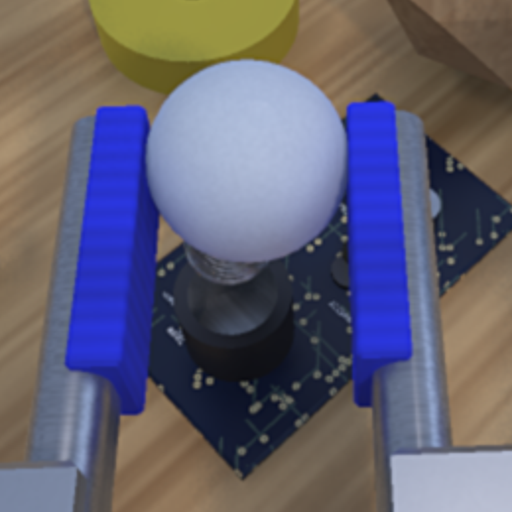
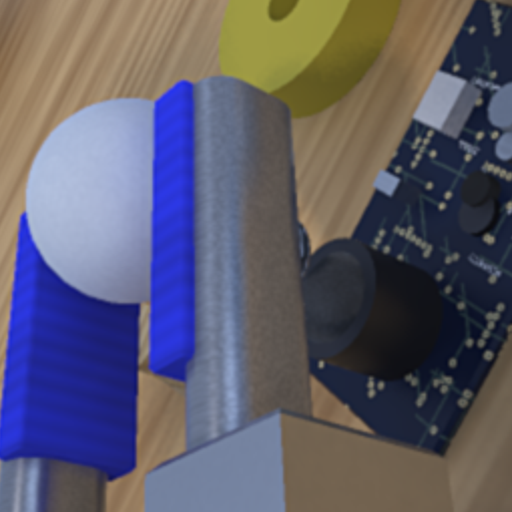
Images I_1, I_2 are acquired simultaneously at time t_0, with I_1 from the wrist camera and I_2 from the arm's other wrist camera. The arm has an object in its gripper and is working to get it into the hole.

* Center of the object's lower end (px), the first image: (228,243)
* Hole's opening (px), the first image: (232,292)
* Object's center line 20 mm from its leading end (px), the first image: (241,192)
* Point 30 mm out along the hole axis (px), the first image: (214,196)
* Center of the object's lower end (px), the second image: (275,258)
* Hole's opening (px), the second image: (329,297)
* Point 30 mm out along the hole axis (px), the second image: (171,236)
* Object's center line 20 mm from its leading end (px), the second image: (184,222)
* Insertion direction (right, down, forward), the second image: [0.75, 0.32, 0.58]
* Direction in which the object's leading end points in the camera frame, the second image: [0.61, 0.27, 0.74]
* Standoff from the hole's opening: 11.0 mm
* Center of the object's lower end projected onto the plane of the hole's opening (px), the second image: (328,279)
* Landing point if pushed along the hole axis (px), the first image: (234,275)
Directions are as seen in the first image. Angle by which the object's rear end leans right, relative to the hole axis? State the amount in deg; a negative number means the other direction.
+8
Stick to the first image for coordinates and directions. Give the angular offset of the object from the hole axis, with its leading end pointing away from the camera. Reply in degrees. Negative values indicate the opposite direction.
+10
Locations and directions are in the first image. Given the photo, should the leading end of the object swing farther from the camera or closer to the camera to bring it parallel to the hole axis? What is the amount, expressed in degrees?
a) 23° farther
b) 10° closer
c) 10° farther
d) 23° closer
b
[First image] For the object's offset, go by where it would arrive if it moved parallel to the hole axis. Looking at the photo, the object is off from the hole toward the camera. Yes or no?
No
